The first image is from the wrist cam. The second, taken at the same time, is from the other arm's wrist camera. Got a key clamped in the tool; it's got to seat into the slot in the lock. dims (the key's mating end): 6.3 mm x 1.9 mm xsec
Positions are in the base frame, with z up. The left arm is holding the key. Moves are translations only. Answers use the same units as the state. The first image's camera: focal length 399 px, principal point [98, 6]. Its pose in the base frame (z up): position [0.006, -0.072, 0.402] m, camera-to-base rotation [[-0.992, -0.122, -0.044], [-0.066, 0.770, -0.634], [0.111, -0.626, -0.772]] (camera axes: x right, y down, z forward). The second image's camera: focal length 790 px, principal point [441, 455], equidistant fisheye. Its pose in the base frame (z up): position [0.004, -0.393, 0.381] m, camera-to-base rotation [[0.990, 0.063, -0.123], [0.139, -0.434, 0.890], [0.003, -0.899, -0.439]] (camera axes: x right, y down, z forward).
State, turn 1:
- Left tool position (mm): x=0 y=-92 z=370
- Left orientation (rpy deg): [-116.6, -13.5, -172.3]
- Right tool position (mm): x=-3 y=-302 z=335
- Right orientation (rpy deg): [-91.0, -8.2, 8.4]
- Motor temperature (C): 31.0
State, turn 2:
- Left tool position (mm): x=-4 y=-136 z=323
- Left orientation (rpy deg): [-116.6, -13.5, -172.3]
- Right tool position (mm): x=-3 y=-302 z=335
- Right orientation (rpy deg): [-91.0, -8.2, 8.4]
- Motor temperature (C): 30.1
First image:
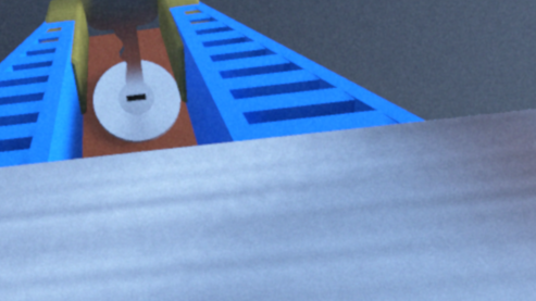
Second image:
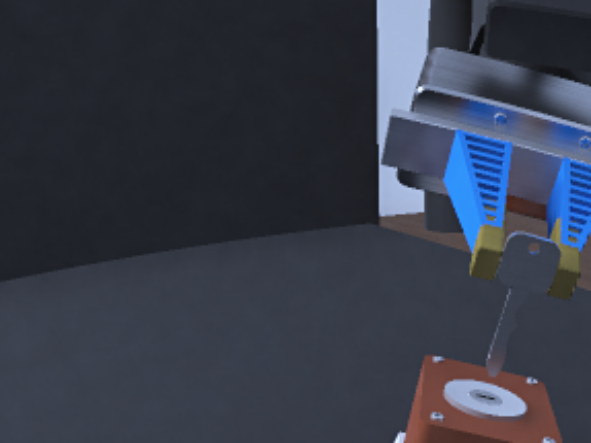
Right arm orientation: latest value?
[-91.0, -8.2, 8.4]
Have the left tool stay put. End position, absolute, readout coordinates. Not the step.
x=-4 y=-136 z=323
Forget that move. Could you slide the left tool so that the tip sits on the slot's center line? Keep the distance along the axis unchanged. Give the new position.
x=-4 y=-137 z=323
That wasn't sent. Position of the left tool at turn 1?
x=0 y=-92 z=370
